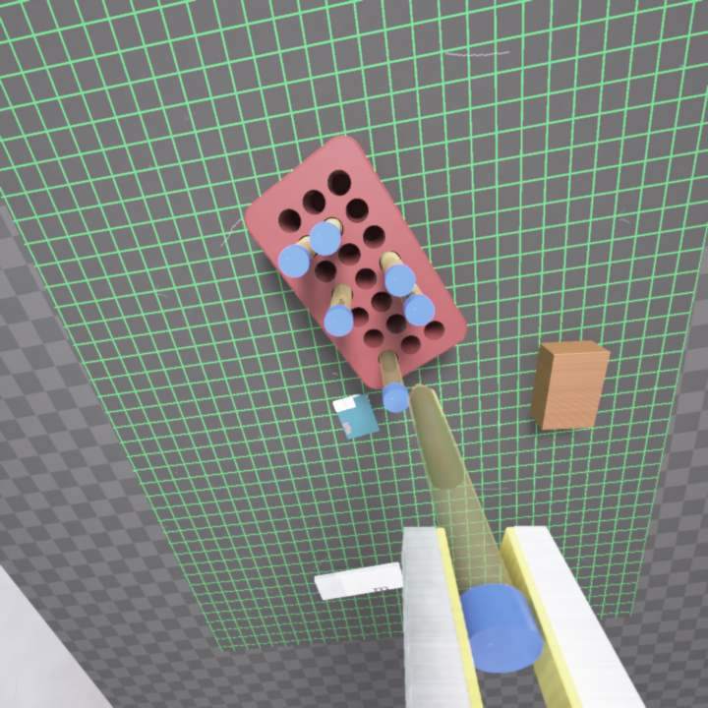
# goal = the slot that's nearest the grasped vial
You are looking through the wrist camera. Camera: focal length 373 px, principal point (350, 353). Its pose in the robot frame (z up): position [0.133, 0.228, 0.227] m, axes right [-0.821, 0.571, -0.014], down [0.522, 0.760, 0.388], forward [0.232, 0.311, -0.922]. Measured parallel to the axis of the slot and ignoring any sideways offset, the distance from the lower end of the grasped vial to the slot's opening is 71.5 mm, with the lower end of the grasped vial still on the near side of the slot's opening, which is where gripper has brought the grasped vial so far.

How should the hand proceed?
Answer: It's lined up and straight, so slide it straight in.
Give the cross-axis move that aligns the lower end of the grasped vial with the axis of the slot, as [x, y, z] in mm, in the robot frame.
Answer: [0.5, 0.1, 0.0]
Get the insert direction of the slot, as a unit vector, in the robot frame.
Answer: [0.00, 0.00, -1.00]
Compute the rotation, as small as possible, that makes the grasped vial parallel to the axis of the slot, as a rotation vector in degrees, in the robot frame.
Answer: [0, 0, 0]
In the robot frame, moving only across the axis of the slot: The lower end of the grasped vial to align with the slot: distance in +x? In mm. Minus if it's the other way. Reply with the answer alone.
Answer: +0.5
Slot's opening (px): (396, 323)
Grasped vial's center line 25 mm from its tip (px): (431, 427)
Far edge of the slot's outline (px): (399, 333)
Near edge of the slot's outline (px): (393, 314)
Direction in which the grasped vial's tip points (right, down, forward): [0.02, -0.39, 0.92]
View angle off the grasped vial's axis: 29.2°
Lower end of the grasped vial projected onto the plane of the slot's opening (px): (397, 323)
